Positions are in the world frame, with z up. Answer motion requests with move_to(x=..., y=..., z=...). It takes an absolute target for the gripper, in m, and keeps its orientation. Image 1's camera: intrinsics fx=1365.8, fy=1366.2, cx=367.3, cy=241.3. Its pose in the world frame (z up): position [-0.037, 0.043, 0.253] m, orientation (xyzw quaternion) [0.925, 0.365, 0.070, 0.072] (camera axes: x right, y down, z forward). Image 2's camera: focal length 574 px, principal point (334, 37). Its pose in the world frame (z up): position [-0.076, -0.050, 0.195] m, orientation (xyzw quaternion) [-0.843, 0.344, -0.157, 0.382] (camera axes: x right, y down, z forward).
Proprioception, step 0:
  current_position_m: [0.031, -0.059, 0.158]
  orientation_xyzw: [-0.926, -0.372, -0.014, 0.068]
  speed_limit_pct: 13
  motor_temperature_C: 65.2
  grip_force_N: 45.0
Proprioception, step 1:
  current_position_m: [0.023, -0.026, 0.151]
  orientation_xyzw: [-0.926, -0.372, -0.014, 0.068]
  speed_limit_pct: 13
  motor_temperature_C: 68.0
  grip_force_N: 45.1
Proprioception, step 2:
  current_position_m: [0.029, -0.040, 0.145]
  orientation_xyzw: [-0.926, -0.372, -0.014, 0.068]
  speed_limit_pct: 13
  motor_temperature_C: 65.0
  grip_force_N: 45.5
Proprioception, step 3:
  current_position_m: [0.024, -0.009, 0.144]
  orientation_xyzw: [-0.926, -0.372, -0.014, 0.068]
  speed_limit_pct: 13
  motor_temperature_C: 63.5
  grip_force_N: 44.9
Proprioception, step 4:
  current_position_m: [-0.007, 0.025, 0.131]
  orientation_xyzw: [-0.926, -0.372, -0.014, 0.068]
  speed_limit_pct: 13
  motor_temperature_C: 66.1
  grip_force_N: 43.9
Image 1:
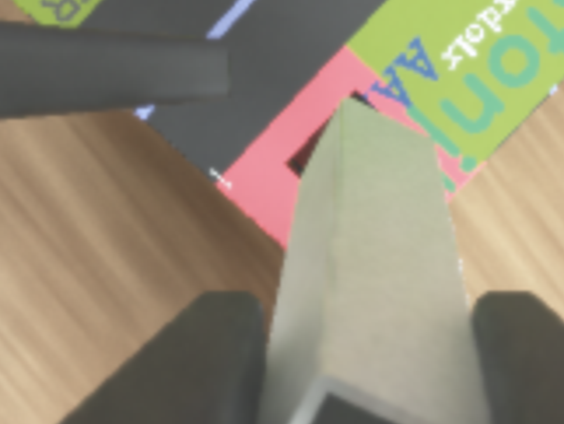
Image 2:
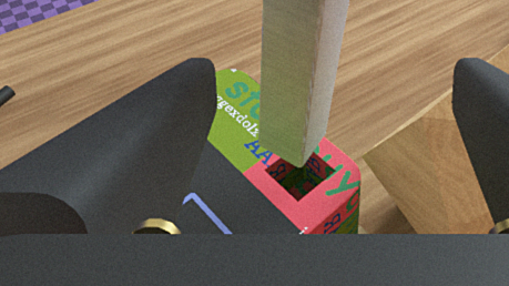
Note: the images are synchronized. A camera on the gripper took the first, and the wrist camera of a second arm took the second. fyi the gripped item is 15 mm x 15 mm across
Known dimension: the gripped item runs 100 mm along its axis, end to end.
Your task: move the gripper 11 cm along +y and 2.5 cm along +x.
move_to(x=0.018, y=0.135, z=0.131)

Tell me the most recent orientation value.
[-0.926, -0.372, -0.014, 0.068]

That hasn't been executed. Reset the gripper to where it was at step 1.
move_to(x=0.023, y=-0.026, z=0.151)
